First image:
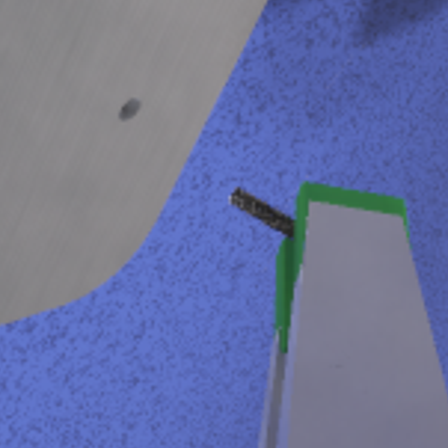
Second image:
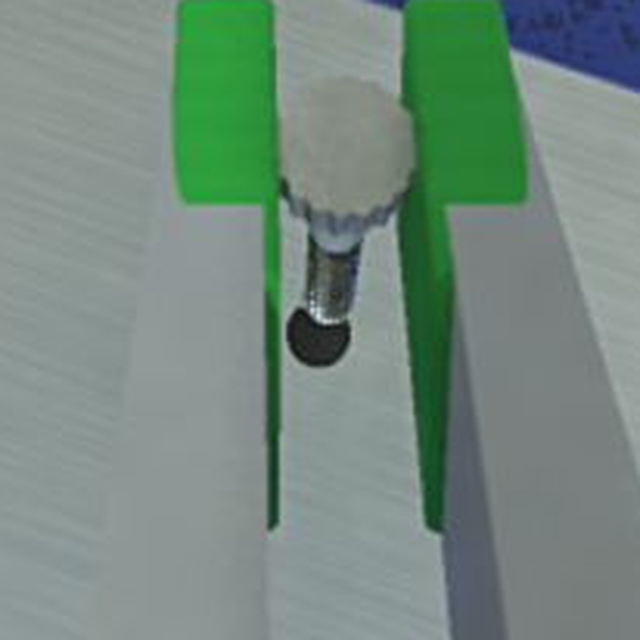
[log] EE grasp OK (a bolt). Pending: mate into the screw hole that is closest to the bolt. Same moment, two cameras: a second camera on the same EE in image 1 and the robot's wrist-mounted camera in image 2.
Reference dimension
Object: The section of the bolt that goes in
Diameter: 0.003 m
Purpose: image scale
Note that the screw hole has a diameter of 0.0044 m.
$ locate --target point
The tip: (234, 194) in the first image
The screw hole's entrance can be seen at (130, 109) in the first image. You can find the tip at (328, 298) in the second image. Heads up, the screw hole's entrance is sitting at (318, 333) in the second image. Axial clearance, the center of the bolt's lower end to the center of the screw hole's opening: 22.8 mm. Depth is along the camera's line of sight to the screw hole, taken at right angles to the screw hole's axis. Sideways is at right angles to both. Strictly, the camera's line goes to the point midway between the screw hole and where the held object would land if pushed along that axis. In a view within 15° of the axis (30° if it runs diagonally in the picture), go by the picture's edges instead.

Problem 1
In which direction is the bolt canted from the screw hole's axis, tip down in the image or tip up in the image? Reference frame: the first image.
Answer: Down

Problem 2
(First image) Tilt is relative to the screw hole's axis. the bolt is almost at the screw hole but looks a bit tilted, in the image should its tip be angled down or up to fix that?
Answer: its tip should be angled up.

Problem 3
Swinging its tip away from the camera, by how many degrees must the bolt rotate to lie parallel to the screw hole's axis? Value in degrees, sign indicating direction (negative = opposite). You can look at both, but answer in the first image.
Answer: 9

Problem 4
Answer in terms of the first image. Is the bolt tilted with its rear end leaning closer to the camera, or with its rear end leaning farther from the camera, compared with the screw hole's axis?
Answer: Farther

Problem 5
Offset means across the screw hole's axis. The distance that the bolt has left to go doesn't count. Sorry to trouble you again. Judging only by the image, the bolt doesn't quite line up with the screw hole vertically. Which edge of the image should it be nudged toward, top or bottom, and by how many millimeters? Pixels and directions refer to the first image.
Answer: Bottom, 1 mm

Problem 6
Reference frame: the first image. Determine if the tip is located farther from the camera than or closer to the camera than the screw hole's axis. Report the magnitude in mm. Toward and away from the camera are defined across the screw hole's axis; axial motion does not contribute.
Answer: 1 mm farther
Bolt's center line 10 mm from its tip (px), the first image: (290, 228)
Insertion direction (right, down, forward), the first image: [-0.73, -0.55, 0.40]
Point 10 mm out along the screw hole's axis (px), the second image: (323, 325)
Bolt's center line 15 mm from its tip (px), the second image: (338, 210)
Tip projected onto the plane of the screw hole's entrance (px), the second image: (317, 319)
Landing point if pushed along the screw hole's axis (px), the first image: (134, 107)

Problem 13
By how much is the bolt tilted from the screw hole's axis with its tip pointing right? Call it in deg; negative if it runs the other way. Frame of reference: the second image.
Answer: 0

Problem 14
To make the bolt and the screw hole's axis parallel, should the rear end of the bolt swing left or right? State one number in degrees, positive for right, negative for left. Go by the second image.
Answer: 0
